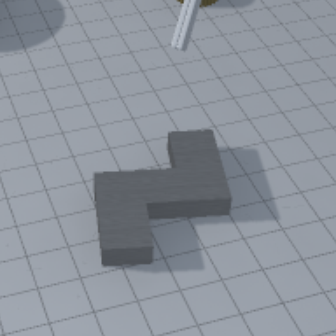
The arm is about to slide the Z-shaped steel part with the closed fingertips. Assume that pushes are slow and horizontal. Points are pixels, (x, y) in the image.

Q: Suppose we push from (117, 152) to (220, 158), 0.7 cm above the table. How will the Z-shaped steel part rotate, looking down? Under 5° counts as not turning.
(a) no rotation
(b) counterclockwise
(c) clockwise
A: c

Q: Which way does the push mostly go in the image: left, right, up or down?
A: right
